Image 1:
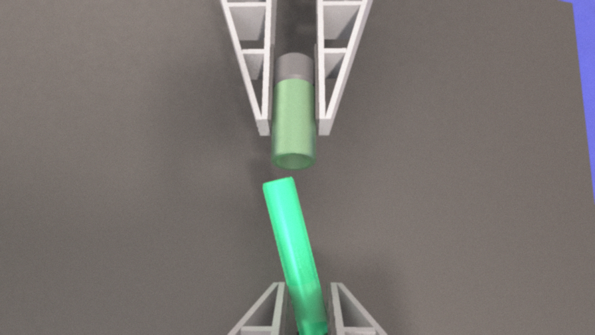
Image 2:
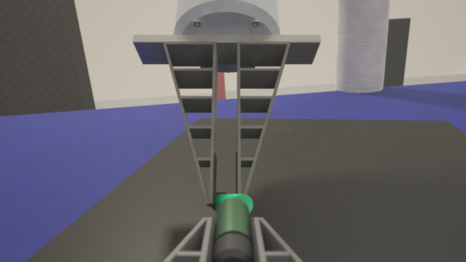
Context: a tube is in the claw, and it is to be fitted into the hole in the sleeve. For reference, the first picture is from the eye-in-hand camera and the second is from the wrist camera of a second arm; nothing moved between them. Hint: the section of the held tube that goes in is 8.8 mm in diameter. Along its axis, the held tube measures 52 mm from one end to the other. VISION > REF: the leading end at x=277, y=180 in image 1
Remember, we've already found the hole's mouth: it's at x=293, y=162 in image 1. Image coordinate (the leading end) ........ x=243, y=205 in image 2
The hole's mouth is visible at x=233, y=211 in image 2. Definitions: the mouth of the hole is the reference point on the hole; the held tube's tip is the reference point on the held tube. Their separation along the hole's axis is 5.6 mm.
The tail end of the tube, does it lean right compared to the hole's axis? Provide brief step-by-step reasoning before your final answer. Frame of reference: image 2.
Leading end at x=243, y=205
50 mm back along its center line: x=219, y=201
If it were straight, that would be at x=240, y=163
The difference has a component of 22.3 px left
At about 1.76 px/mm, that's 22.3 / 1.76 = 12.7 mm
Its tail end leans asin(12.7 / 50) = 15° that way, so its leading end points right
Final answer: no

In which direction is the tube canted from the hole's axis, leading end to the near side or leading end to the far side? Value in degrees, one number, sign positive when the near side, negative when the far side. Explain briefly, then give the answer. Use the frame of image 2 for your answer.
Leading end at x=243, y=205
50 mm back along its center line: x=219, y=201
If it were straight, that would be at x=240, y=163
The difference has a component of 33.0 px to the far side
At about 1.64 px/mm, that's 33.0 / 1.64 = 20.1 mm
Its tail end leans asin(20.1 / 50) = 24° that way, so its leading end points to the near side
Final answer: 24
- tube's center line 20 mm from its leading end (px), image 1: x=294, y=250
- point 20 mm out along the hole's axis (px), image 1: x=292, y=231
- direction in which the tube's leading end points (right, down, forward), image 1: [-0.24, -0.97, -0.02]
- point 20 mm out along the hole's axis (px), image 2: x=233, y=190
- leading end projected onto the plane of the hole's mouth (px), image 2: x=244, y=211
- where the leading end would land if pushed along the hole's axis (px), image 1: x=277, y=162

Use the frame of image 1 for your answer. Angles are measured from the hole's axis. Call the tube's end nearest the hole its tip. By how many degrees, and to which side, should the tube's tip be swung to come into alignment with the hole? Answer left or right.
15 degrees, right

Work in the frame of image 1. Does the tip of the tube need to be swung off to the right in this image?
Yes.

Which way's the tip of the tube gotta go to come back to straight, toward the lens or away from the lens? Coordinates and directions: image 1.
Away

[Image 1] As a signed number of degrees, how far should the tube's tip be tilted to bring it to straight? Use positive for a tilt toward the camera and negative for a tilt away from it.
-24°
